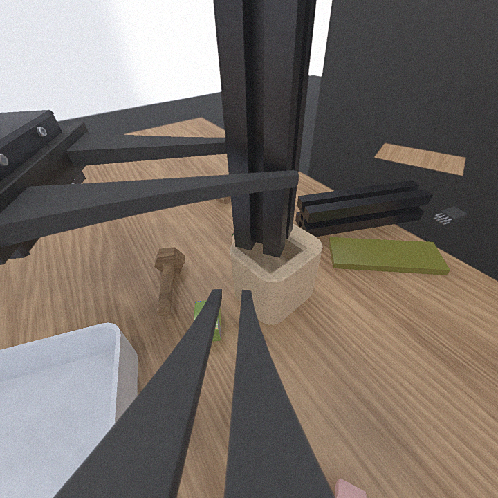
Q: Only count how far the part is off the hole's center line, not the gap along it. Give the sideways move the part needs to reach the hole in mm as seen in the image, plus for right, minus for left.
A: +4.2 mm
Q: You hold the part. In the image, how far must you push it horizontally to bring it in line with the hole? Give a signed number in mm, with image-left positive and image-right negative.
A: -4.2 mm
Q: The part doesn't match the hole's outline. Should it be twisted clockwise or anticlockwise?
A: clockwise
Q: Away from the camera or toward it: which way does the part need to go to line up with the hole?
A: toward
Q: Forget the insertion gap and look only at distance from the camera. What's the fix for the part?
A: Move it toward the camera.
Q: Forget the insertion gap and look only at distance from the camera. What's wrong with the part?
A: Too far from the camera.
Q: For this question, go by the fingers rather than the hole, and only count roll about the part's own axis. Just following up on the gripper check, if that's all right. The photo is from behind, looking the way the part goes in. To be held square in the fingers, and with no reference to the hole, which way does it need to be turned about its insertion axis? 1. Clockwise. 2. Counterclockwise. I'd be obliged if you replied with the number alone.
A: 2
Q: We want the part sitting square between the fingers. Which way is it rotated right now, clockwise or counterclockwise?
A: Right now it's rotated clockwise, by 28°.
